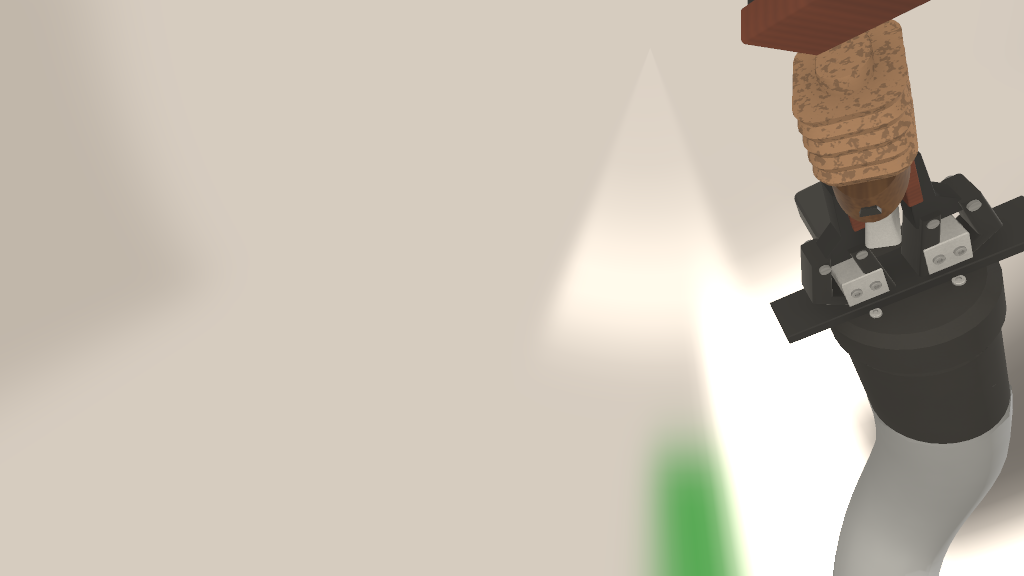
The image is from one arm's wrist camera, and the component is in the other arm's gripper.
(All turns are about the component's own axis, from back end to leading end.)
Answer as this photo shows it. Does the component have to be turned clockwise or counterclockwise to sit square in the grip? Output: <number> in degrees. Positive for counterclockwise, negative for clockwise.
23
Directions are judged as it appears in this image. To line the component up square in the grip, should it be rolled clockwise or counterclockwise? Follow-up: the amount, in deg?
Counterclockwise, 23°
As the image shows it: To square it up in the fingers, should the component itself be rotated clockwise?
No
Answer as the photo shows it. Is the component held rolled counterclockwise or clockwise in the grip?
Clockwise
